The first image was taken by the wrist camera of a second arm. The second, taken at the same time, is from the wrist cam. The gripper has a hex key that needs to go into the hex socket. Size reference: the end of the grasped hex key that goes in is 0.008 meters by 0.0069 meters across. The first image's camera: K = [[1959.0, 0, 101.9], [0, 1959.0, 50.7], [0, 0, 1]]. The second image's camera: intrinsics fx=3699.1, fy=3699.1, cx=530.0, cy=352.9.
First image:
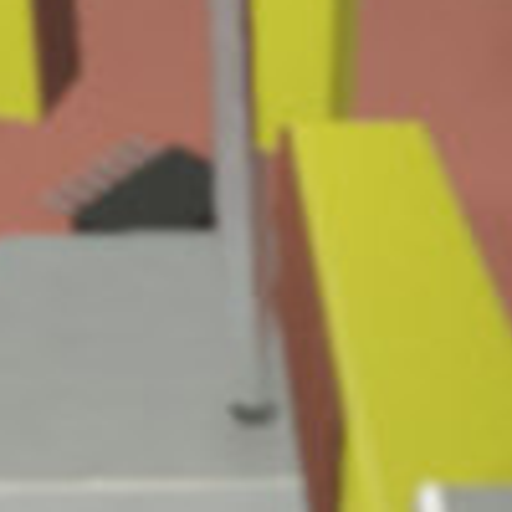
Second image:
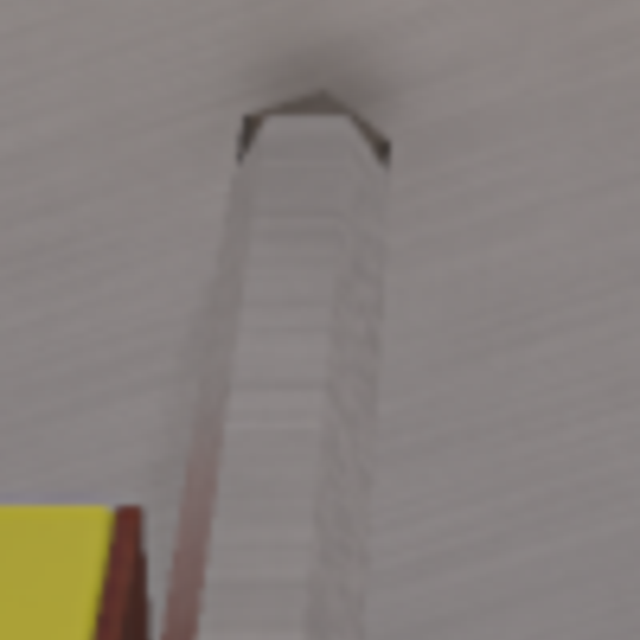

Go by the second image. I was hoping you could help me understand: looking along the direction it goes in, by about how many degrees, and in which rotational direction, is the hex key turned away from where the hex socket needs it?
19° clockwise
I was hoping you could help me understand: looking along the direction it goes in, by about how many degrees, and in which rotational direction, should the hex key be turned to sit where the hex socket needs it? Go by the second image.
19° counterclockwise
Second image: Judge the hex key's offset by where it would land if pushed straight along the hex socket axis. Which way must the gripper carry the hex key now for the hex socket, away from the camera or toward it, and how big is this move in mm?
Away from the camera, 1.3 mm.
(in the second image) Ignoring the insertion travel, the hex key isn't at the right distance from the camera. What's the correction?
Move it farther from the camera.
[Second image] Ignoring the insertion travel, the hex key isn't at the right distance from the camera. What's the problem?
It's too close to the camera.
